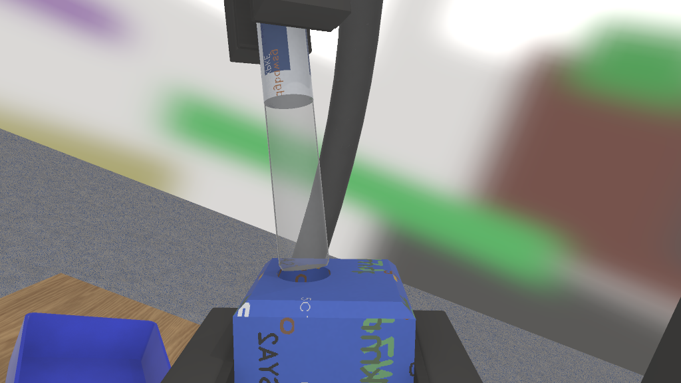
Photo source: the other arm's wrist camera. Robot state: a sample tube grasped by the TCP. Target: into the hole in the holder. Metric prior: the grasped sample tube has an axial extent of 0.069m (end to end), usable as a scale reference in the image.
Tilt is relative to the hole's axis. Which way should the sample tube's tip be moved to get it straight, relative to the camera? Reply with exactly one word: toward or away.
away

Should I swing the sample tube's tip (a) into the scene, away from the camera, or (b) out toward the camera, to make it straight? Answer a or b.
a

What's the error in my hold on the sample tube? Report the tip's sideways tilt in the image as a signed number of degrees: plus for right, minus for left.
5°

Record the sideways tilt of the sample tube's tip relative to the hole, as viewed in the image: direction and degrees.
Right, 5°
